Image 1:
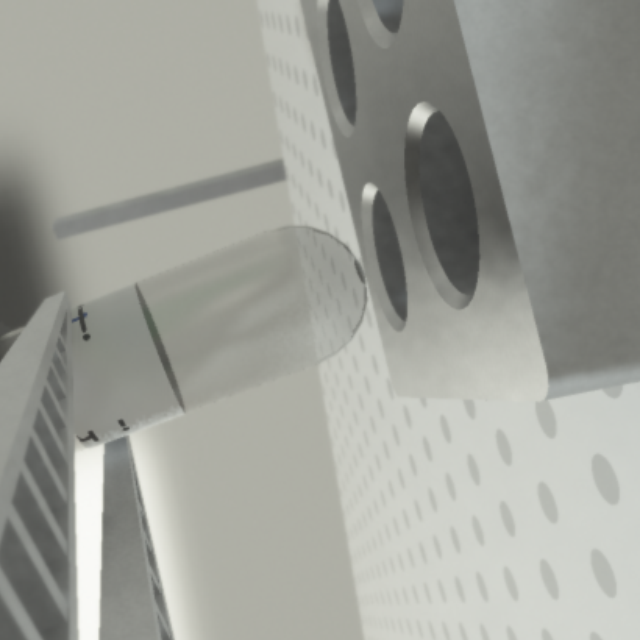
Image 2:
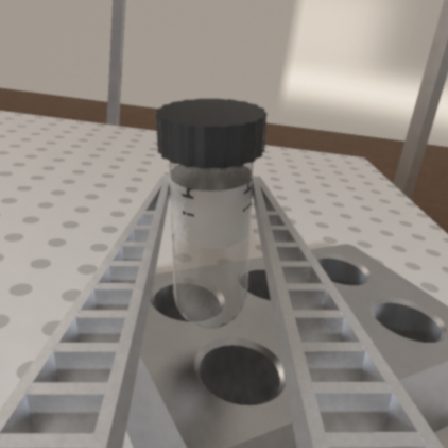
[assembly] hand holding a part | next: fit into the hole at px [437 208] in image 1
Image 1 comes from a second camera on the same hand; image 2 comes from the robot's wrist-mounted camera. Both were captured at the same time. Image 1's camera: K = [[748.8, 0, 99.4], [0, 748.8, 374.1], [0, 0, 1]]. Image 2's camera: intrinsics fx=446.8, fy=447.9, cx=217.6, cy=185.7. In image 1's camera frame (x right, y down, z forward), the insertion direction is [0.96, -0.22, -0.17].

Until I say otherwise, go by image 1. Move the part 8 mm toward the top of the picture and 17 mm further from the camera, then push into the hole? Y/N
No. That move goes the wrong way. Swing the part's back end 8 deg toward the top of the picture, pivoting on its tip. Move the part 8 mm toward the top of the picture and 17 mm nearer to the camera. Then push it straight in.
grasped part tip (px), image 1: [359, 271]
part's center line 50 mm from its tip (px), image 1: [119, 363]
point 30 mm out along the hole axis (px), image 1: [259, 252]
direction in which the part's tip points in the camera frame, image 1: [0.92, -0.35, -0.15]
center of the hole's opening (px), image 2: [240, 368]
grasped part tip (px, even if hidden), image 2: [210, 318]
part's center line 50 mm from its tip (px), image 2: [211, 204]
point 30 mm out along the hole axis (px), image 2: [252, 300]
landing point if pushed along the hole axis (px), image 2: [207, 342]
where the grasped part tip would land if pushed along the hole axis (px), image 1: [420, 257]
